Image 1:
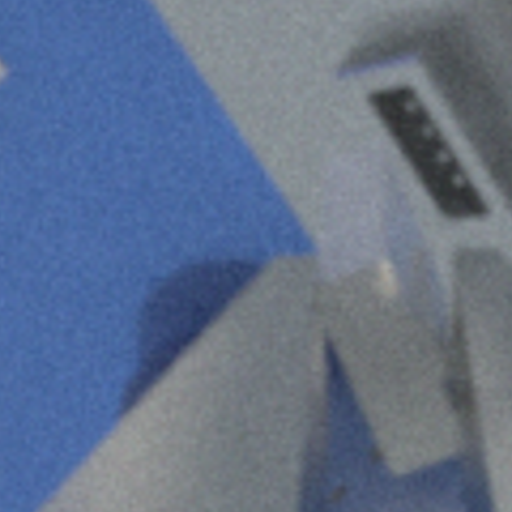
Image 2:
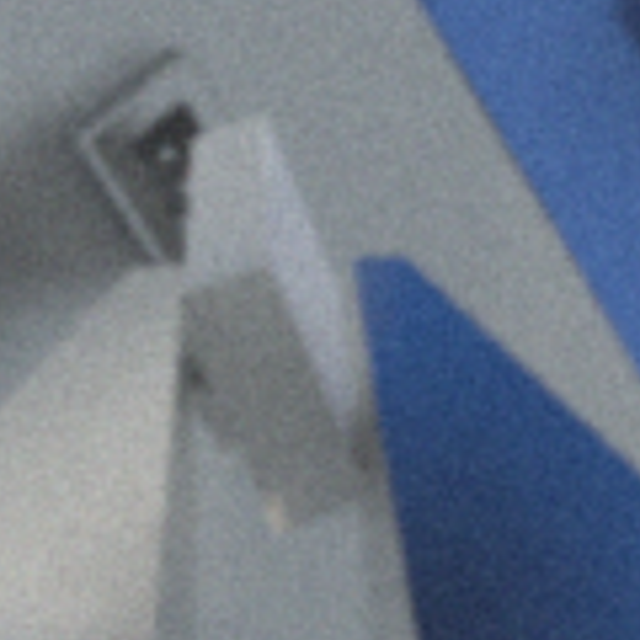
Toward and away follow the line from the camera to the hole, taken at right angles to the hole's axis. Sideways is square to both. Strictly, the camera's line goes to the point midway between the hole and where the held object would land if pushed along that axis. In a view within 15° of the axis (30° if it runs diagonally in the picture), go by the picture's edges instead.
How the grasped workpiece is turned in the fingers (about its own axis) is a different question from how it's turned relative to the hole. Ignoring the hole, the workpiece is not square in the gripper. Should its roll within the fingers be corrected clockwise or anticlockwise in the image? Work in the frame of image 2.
Clockwise

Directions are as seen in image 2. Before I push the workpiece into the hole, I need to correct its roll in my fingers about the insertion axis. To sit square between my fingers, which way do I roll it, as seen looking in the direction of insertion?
Clockwise

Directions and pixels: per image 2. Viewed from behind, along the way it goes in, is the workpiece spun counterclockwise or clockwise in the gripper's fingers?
counterclockwise

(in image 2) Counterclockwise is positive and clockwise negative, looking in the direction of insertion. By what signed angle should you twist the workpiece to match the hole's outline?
+8°

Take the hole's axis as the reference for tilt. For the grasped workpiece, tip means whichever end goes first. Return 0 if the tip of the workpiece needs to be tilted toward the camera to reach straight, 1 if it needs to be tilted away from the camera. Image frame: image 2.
0

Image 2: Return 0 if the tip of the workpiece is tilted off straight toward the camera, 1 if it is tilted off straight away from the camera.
1

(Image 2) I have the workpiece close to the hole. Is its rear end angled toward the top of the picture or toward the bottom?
Bottom

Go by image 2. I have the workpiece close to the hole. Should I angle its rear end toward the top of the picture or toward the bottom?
Top
